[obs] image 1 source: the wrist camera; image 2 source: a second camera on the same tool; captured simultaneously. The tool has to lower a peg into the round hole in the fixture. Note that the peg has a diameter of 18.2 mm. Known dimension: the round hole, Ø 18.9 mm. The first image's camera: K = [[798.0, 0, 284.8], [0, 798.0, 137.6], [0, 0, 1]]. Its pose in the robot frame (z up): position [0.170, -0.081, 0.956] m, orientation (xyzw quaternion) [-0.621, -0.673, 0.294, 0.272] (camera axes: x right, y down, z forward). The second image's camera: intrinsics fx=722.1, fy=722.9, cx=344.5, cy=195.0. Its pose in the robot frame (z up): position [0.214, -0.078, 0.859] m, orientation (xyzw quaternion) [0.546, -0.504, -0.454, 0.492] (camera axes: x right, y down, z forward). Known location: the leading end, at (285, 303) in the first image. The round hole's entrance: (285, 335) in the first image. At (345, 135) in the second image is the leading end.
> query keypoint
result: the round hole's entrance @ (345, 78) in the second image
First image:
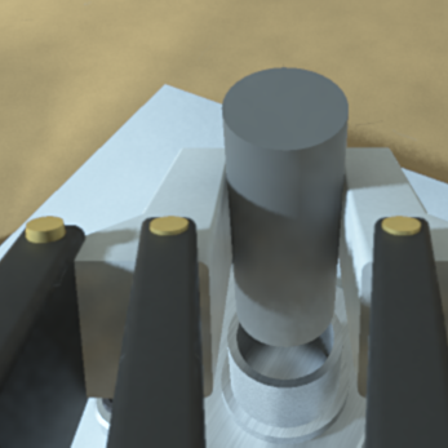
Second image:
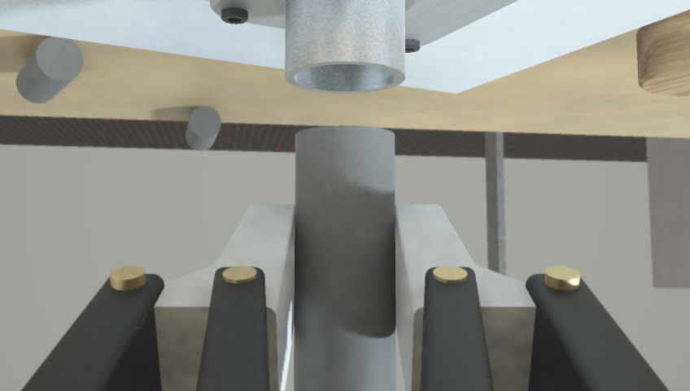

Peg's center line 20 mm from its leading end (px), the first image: (285, 232)
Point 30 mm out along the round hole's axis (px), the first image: (285, 234)
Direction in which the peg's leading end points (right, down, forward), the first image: [0.00, 0.73, 0.68]
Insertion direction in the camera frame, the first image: [0.00, 0.73, 0.68]
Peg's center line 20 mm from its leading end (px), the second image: (345, 244)
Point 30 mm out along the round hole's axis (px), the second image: (345, 240)
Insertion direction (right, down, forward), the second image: [0.00, -0.99, 0.11]
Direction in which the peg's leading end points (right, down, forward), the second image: [0.00, -0.99, 0.11]
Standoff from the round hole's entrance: 10.8 mm
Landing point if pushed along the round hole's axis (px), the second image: (345, 78)
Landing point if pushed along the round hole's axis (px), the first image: (285, 337)

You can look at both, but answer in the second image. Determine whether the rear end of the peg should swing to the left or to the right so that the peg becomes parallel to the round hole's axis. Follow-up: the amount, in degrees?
0 degrees

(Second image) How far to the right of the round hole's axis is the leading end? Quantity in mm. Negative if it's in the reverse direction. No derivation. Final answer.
0.0

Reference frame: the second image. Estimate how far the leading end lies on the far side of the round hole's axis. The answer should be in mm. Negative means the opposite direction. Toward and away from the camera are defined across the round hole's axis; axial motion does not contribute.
-0.3

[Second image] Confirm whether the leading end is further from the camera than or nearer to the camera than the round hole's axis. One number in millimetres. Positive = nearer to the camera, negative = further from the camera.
0.3
